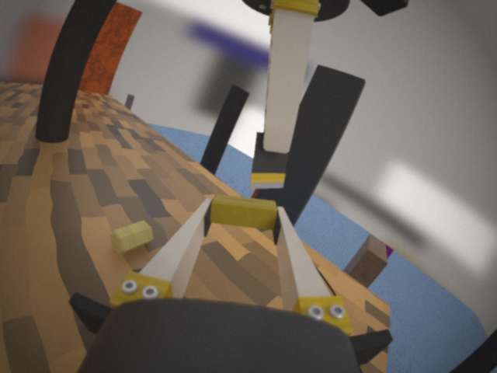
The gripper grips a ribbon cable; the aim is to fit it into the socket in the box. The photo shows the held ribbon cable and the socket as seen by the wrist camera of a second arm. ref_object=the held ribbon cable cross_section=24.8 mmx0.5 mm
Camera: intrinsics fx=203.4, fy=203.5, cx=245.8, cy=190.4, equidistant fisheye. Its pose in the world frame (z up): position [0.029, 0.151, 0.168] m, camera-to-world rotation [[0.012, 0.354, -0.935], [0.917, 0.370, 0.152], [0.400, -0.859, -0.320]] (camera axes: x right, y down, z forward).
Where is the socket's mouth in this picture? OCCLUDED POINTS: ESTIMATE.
(243, 200)

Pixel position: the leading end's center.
(266, 188)

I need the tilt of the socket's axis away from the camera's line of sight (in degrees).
68°

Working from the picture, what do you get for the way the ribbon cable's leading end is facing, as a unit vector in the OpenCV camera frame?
[-0.11, 0.94, 0.33]

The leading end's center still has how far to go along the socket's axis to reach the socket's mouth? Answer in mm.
10.4 mm

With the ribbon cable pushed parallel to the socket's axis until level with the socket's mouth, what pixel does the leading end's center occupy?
(264, 202)

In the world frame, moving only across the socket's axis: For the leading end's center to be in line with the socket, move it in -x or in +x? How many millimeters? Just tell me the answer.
-x, 1.1 mm

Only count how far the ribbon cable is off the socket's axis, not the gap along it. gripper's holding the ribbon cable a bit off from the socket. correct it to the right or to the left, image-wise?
to the left

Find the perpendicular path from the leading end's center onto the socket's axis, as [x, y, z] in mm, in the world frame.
[-1.1, -13.8, -4.3]

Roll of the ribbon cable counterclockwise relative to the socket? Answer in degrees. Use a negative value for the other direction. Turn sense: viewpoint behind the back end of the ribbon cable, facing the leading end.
+25

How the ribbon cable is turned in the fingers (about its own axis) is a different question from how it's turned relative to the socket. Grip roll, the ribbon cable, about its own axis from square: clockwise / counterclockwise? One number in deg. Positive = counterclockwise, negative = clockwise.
+25

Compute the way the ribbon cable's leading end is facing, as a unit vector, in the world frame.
[0.02, 0.29, -0.96]

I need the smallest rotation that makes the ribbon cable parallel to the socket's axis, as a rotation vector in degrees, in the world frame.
[0, 0, 0]
